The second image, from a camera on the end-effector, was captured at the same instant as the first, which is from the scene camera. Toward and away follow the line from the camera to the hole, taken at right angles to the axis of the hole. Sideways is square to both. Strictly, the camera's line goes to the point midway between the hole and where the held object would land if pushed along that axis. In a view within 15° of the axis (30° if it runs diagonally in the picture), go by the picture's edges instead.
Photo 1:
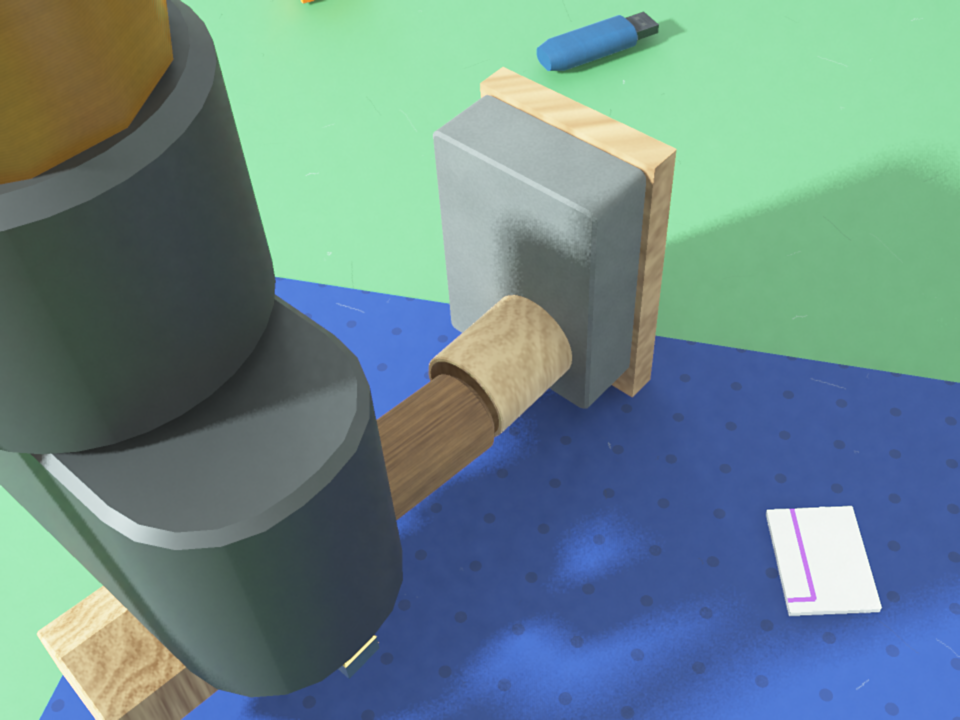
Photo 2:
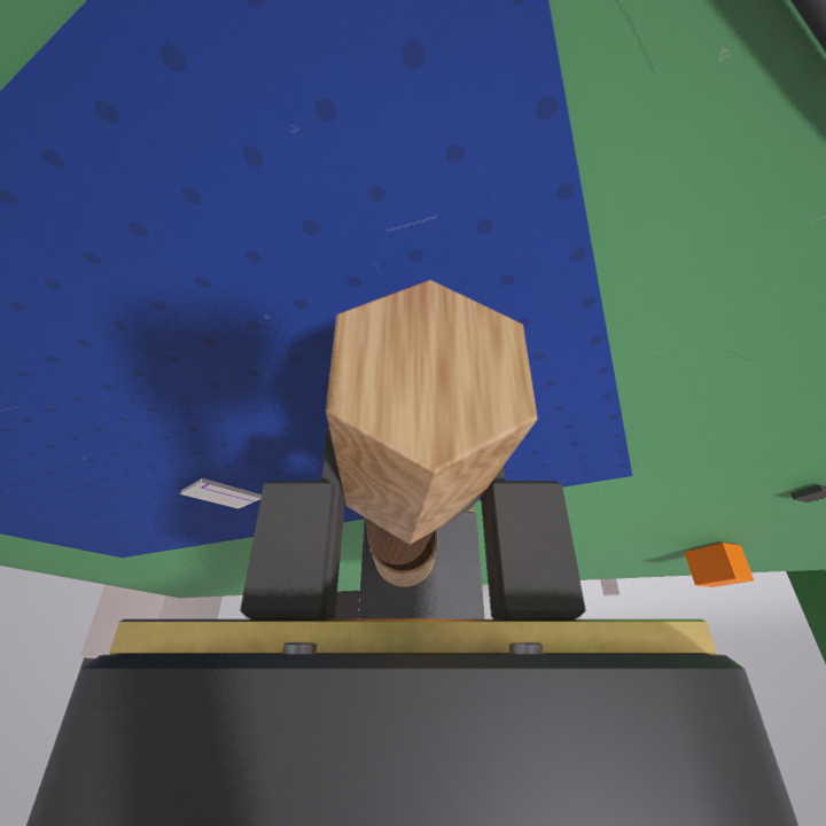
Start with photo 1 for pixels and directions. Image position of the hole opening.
[464, 398]
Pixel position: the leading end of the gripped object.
[468, 408]
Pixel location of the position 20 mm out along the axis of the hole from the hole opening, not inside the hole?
[414, 443]
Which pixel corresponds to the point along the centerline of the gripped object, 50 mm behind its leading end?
[326, 514]
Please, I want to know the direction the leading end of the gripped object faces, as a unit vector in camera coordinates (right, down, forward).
[0.72, -0.52, 0.46]
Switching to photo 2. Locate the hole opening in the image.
[403, 537]
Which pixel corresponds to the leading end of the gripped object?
[397, 533]
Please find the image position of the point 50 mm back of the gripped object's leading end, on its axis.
[405, 496]
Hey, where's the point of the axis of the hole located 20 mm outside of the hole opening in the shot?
[402, 523]
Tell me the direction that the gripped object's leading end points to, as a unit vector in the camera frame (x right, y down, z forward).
[-0.08, 0.47, 0.88]
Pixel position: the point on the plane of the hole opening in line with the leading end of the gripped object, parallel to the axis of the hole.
[397, 534]
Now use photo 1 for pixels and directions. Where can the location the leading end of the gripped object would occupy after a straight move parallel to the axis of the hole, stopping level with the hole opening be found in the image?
[471, 405]
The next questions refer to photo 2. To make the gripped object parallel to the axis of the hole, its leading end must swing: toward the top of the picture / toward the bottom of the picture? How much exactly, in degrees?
down, 3°
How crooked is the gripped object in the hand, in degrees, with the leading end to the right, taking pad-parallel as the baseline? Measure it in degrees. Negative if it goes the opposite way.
-4
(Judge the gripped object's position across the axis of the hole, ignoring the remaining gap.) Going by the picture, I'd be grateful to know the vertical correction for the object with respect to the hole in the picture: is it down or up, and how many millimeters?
Down, 1.4 mm
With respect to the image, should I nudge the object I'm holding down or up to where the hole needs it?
down
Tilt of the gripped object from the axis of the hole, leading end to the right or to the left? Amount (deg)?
left, 4°
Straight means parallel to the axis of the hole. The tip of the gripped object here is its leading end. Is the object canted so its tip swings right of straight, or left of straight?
Left
